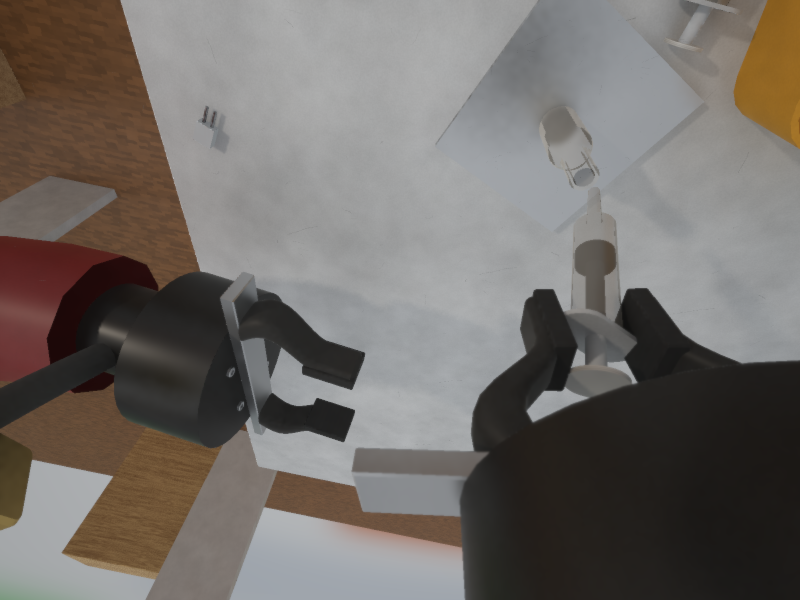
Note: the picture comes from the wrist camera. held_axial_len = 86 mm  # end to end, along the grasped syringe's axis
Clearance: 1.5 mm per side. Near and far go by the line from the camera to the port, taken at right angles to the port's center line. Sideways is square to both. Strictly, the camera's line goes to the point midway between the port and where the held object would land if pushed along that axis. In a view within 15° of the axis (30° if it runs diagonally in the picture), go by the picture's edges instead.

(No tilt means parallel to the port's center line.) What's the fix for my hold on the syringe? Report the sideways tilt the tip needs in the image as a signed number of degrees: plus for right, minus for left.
-13.7°
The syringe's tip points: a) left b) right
b
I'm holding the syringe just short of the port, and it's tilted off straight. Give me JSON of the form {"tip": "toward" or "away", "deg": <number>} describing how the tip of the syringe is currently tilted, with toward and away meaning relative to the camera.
{"tip": "toward", "deg": 3.3}
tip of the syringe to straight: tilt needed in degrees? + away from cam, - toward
+3.3°
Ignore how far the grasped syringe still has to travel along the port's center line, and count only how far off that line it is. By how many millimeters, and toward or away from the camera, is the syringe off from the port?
1.0 mm away from the camera.
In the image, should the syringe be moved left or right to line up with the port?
Left
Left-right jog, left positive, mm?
1.0 mm
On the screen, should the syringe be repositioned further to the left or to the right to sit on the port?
It should be repositioned further to the left.
